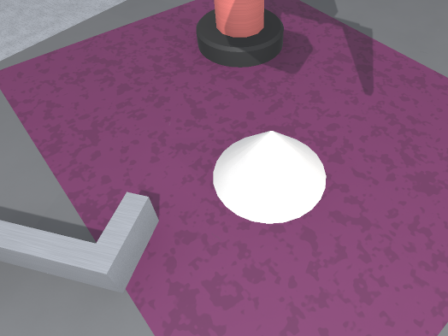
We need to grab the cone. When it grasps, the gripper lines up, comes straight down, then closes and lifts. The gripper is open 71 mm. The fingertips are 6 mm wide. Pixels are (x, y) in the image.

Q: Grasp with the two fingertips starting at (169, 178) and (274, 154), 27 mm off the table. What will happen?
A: A finger hits the cone on the way in.
